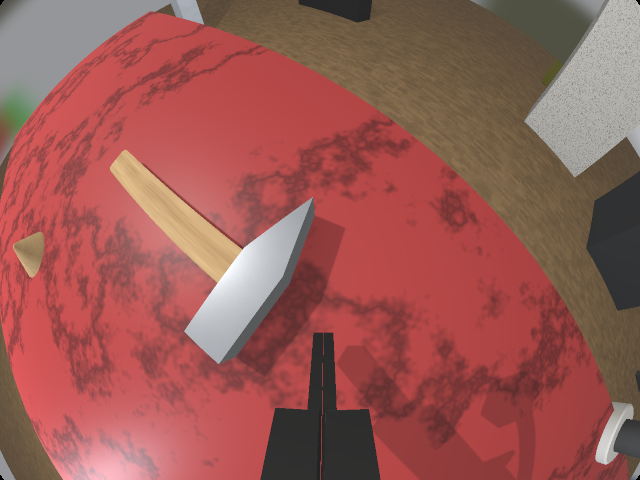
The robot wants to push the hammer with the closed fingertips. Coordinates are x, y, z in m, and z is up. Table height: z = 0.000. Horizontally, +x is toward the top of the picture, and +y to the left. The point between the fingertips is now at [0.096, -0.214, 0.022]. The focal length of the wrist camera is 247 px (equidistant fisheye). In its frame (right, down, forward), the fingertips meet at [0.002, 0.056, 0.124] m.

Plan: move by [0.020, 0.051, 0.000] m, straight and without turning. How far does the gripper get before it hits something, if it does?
About 0.032 m
